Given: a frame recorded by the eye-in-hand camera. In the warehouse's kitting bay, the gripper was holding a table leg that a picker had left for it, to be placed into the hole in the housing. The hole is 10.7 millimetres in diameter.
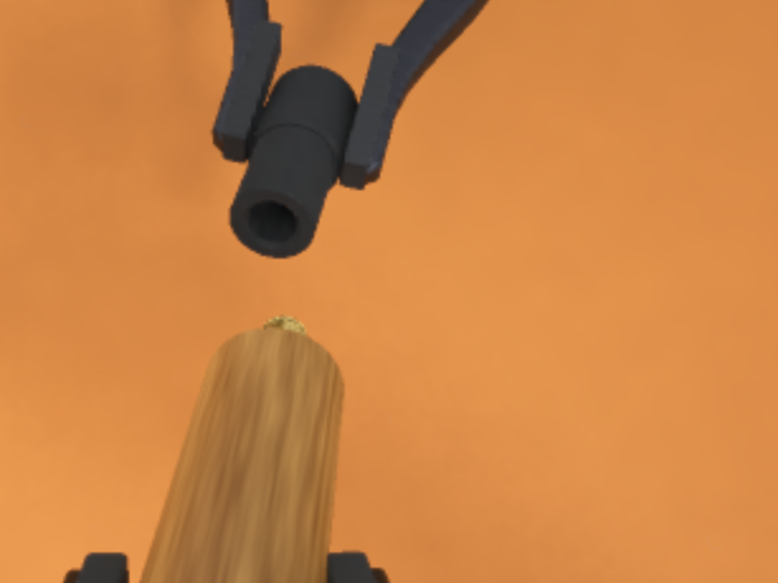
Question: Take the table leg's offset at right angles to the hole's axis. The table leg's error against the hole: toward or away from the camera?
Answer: Away

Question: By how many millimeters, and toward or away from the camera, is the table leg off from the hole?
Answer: 9.0 mm away from the camera.

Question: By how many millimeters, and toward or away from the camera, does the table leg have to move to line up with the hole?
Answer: 9.0 mm toward the camera.

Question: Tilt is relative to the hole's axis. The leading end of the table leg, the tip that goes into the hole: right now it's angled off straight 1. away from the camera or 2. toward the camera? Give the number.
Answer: 1

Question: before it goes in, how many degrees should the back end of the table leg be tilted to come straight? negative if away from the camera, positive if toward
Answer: -20.4°

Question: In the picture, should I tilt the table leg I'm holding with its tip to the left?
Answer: No

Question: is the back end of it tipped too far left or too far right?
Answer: right

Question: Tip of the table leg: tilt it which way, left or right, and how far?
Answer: 2.0° to the right

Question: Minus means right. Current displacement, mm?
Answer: -9.7 mm

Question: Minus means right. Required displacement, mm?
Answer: 9.7 mm

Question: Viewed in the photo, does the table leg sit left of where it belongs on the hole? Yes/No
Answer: No
